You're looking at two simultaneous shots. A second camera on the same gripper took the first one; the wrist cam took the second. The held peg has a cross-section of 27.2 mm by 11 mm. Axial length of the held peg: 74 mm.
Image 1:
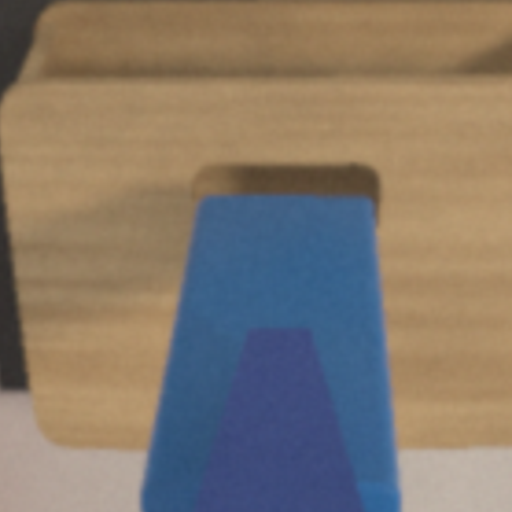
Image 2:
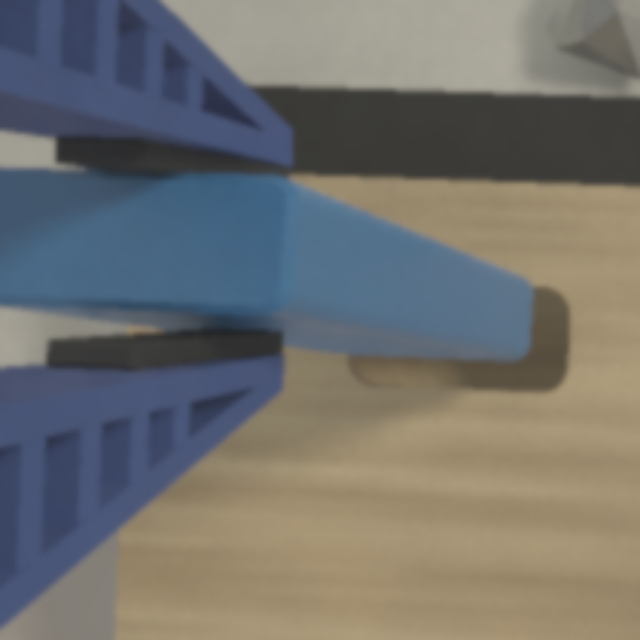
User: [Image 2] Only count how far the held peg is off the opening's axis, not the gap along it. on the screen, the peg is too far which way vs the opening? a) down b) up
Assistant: b
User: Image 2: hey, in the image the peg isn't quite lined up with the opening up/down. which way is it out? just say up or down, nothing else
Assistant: up
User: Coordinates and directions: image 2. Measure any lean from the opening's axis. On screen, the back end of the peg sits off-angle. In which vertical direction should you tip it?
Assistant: Down
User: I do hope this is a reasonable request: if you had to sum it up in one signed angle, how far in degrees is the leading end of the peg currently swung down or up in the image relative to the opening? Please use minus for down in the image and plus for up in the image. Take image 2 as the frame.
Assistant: -6°
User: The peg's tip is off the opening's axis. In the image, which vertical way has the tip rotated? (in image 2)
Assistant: Down
